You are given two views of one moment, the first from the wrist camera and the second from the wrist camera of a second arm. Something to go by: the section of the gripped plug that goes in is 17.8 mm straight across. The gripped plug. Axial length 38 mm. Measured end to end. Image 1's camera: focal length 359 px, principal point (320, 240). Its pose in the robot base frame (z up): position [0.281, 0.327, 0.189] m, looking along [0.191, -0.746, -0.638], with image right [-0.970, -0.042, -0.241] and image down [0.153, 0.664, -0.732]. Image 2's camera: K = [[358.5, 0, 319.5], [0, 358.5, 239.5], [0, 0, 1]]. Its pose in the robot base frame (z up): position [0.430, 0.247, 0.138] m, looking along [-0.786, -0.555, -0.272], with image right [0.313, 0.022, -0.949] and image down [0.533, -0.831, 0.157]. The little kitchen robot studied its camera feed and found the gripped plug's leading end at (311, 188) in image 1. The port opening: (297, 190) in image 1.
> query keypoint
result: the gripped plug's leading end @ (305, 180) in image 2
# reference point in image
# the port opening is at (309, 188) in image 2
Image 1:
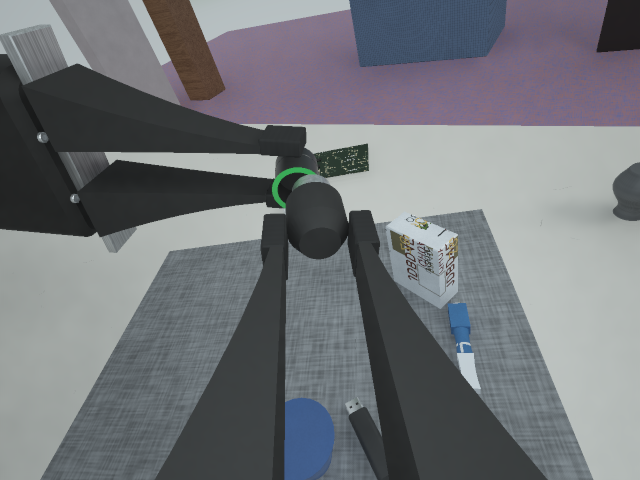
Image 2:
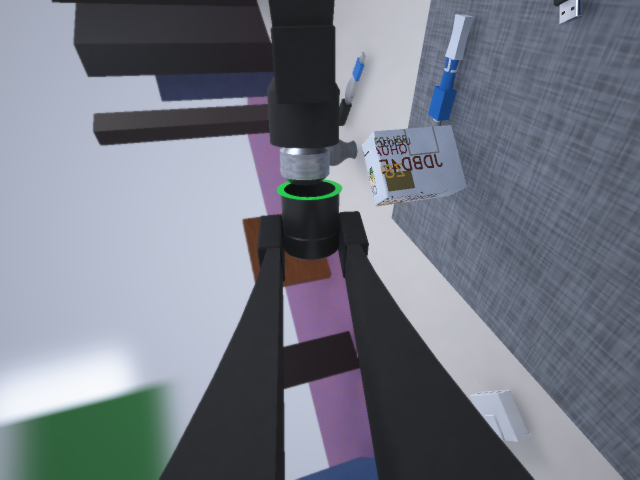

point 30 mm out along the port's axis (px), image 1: (300, 231)
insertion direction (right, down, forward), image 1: [-0.08, -0.64, 0.76]
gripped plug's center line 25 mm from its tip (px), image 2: (303, 109)
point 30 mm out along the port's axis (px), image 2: (306, 98)
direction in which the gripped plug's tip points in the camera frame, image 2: [0.00, 0.90, 0.43]
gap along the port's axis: 1.0 mm
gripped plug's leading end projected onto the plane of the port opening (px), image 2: (305, 183)
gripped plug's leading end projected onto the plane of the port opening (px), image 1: (311, 187)
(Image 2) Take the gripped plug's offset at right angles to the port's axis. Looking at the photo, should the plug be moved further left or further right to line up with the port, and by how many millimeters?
Further right, 1.5 mm
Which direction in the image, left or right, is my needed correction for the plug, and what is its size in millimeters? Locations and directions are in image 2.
Right, 1.5 mm
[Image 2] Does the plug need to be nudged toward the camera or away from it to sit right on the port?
Toward it
